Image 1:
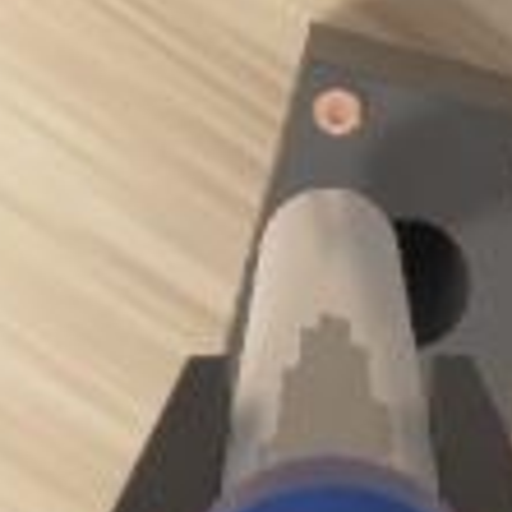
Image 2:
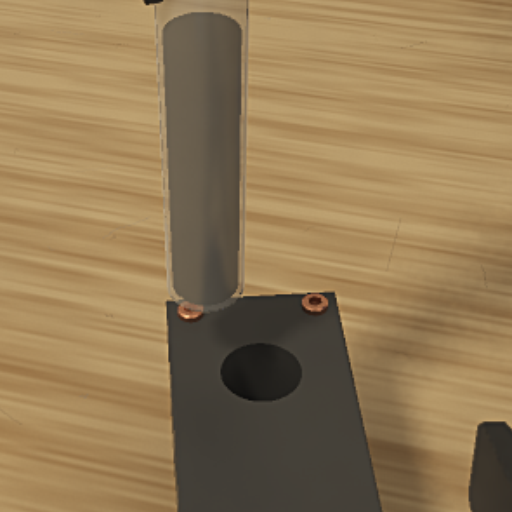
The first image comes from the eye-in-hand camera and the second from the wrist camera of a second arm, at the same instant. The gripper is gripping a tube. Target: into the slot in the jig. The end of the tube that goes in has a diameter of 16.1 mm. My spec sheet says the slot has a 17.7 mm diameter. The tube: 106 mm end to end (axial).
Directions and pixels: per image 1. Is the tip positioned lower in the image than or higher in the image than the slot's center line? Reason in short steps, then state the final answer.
Tip at [329, 253], slot at [402, 285]
Gap along the axis ≈ 19.8 mm
Pushed straight in, it lands at [329, 220]
Its miss has a component of 64.8 px toward the top of the picture
Scale that way ≈ 7.57 px/mm
Offset = 64.8 / 7.57 = 8.6 mm
Answer: Higher
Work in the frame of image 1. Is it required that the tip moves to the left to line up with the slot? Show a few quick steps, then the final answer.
Tip at [329, 253], slot at [402, 285]
Gap along the axis ≈ 19.8 mm
Pushed straight in, it lands at [329, 220]
Its miss has a component of 74.3 px to the left
Scale that way ≈ 7.76 px/mm
Offset = 74.3 / 7.76 = 9.6 mm
Answer: No
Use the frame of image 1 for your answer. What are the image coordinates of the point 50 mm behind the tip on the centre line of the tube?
[329, 373]
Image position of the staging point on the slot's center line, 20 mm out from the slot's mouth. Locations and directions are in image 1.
[409, 324]
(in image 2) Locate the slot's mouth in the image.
[261, 371]
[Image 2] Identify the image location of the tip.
[205, 288]
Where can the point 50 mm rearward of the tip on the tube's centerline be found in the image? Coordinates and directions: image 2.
[202, 76]
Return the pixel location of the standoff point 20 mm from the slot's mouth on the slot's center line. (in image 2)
[263, 303]
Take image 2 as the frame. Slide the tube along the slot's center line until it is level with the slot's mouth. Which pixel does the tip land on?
[206, 356]
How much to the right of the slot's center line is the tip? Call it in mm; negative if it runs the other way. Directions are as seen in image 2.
-12.0
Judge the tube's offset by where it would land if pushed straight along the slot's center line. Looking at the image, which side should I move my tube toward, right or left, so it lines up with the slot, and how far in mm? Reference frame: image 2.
Right, 12.0 mm
